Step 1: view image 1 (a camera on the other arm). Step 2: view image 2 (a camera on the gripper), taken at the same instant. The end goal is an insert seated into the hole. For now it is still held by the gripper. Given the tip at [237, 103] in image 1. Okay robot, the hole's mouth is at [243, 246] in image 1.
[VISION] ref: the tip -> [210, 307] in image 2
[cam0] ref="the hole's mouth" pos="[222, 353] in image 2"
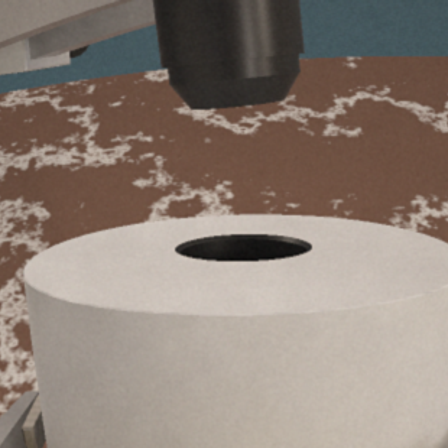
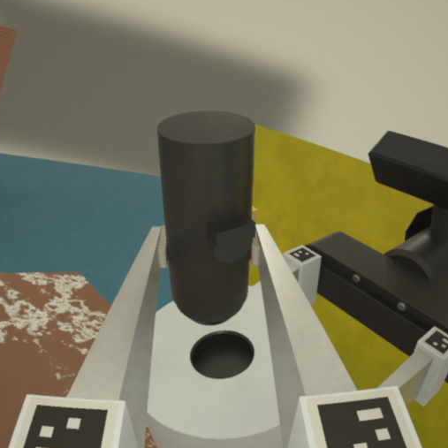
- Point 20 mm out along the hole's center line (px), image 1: [241, 142]
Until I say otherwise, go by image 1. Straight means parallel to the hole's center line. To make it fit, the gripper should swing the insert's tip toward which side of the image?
Left
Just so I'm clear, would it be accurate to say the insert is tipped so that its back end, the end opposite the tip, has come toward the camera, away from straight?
Yes
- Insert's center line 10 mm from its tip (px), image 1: [231, 51]
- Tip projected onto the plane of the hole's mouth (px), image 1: [241, 244]
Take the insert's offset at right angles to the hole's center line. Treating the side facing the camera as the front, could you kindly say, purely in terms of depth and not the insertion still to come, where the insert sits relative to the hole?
Behind it
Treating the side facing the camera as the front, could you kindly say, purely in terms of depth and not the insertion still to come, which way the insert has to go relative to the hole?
Toward the front
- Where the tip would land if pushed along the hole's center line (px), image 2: [218, 356]
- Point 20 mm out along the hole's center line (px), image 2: [216, 318]
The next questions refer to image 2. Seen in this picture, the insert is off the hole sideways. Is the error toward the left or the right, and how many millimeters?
Toward the left, 1.7 mm
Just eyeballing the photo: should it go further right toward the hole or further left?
It should go further right.
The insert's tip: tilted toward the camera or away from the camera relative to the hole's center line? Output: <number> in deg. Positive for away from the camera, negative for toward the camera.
2
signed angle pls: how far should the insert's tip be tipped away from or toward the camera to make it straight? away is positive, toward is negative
-2°
